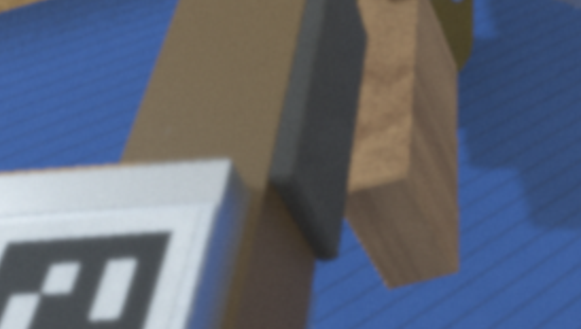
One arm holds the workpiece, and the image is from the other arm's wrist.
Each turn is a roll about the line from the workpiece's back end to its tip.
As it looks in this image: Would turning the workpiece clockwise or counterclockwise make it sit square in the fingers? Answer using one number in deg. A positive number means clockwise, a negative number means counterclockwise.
17
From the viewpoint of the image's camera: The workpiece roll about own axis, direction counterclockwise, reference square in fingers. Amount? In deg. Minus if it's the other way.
17
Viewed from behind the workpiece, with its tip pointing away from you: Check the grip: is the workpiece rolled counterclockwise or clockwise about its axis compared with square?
Clockwise
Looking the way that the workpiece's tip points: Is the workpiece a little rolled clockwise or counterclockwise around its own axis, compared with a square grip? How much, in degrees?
Clockwise, 17 degrees
